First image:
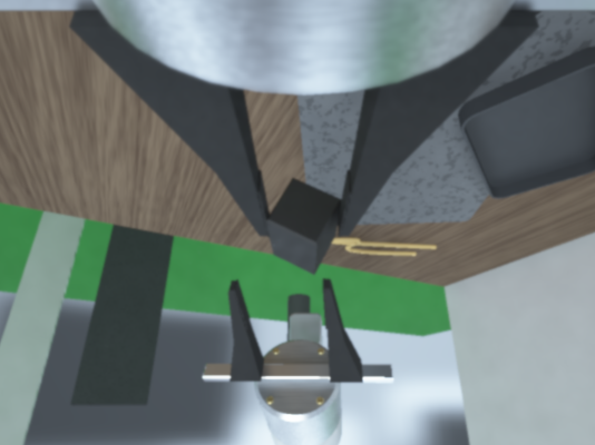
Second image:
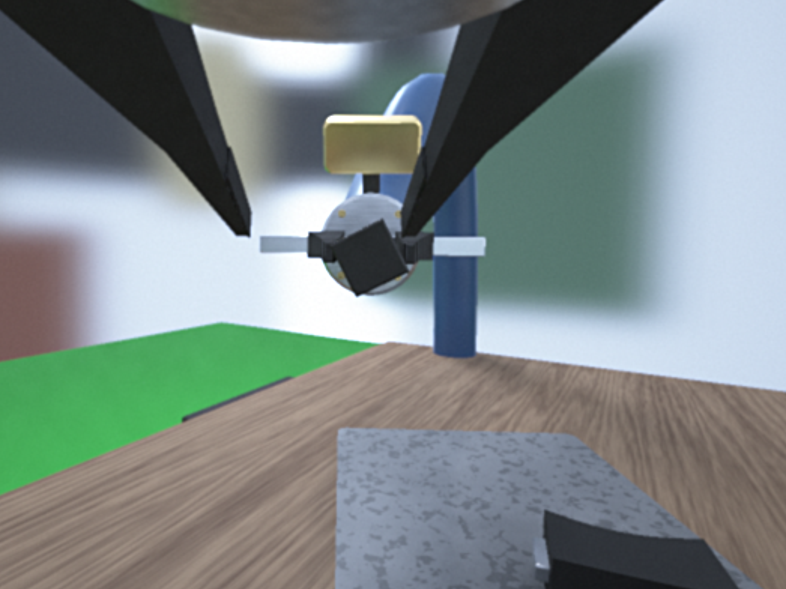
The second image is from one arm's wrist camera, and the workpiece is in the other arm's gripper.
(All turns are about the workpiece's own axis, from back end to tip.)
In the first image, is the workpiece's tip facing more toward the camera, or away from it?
away
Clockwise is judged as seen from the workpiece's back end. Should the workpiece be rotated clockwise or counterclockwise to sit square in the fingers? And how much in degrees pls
28° counterclockwise
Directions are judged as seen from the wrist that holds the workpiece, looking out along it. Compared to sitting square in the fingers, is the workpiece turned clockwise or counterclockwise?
clockwise
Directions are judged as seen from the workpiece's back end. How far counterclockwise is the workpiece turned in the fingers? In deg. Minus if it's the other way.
-28
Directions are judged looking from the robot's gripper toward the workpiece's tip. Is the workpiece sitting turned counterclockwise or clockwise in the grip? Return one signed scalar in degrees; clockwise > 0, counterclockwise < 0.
28
